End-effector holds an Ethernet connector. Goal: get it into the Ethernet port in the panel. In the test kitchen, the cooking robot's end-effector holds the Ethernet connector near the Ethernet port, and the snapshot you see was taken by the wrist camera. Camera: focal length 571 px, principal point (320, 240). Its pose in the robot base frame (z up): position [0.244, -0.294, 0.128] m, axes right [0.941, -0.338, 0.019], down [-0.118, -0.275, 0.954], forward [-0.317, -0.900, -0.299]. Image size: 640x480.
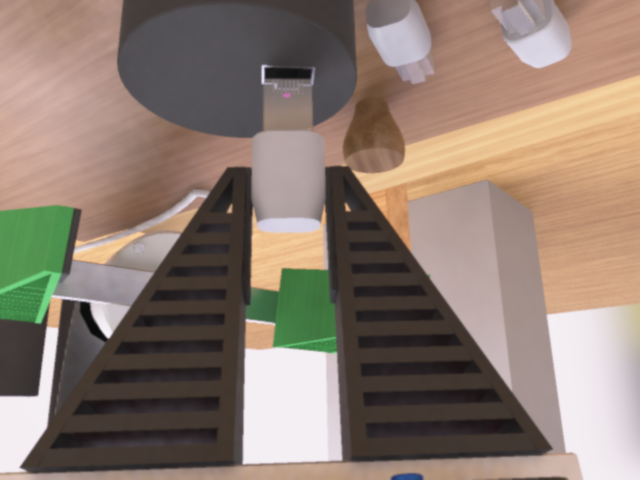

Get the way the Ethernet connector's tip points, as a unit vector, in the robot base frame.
[0.01, 0.04, -1.00]

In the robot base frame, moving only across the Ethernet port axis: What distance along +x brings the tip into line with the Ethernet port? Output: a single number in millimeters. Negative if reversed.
0

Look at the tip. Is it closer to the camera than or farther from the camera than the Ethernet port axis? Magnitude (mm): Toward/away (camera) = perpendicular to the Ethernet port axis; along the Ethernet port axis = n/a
0 mm

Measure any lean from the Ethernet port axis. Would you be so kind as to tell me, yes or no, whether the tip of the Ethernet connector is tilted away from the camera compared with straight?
No

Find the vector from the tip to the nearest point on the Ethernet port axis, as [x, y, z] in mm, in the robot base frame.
[0.0, 0.0, 0.0]

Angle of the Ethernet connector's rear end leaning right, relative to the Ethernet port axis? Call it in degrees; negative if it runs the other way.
0

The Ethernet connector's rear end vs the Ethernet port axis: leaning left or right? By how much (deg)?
0°
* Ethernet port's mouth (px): (287, 75)
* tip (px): (287, 85)
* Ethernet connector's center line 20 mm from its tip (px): (288, 160)
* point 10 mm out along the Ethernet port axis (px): (288, 111)
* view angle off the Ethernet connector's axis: 60°
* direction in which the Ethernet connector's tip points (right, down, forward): [-0.02, -0.97, 0.26]
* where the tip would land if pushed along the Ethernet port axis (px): (287, 75)
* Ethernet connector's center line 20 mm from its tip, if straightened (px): (288, 159)
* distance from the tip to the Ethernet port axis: 0 mm
